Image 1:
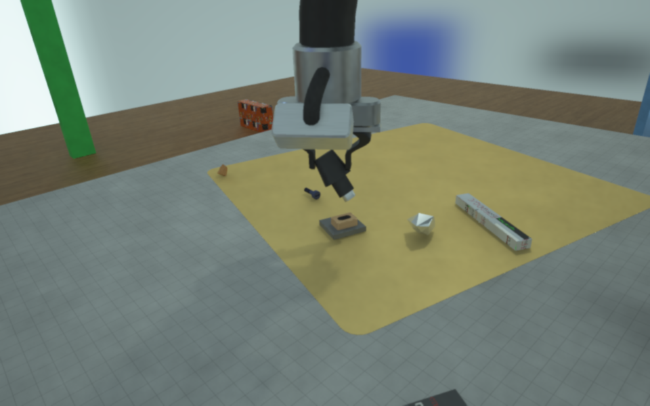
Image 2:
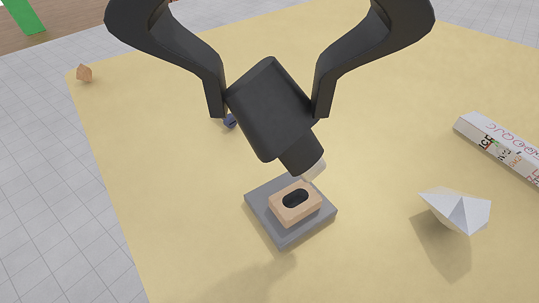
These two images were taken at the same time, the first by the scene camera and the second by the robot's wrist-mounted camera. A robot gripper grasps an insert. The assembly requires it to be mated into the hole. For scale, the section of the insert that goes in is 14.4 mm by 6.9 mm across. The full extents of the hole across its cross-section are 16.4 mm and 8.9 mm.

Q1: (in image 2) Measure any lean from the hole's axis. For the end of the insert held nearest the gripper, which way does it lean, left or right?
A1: left
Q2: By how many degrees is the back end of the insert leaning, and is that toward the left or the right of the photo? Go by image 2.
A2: 32°, toward the left.
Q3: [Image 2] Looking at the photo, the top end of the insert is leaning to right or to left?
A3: left
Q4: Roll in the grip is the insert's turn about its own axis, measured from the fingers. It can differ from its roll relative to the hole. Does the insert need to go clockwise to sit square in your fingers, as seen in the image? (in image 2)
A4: Yes
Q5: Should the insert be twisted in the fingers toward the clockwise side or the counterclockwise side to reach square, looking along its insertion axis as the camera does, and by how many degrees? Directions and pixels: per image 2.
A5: the clockwise side, 28 degrees
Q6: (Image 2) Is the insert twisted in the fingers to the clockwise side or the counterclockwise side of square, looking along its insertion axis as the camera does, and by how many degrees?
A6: the counterclockwise side, 28 degrees
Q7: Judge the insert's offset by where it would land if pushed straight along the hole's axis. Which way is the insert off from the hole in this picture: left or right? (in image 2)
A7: right
